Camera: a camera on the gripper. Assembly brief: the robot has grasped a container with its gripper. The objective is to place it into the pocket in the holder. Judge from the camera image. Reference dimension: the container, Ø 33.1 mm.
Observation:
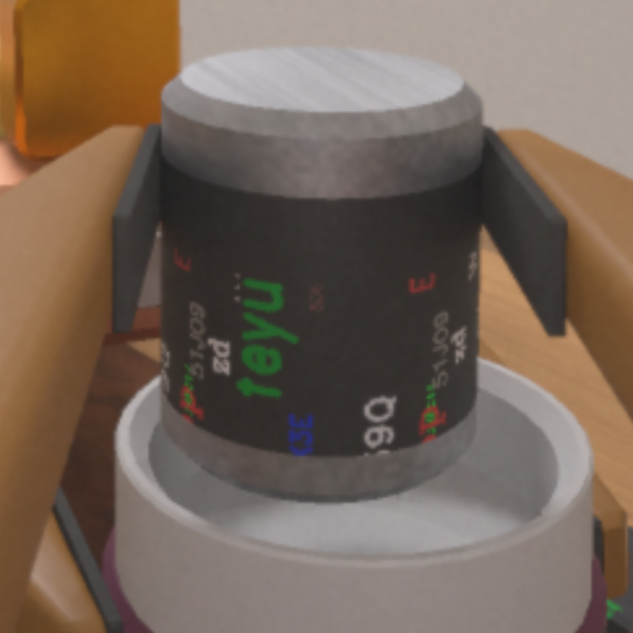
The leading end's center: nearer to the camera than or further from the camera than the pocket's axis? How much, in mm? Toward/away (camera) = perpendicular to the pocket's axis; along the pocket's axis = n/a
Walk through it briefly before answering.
Leading end at (316, 428), pocket at (350, 427)
Gap along the axis ≈ 0.4 mm
Pushed straight in, it lands at (316, 432)
Its miss has a component of 5.4 px nearer to the camera
Scale that way ≈ 4.51 px/mm
Offset = 5.4 / 4.51 = 1.2 mm
=> Nearer, 1.2 mm
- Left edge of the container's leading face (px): (180, 421)
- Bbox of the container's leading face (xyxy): [179, 367, 455, 503]
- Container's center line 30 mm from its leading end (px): (320, 148)
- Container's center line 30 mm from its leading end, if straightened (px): (317, 147)
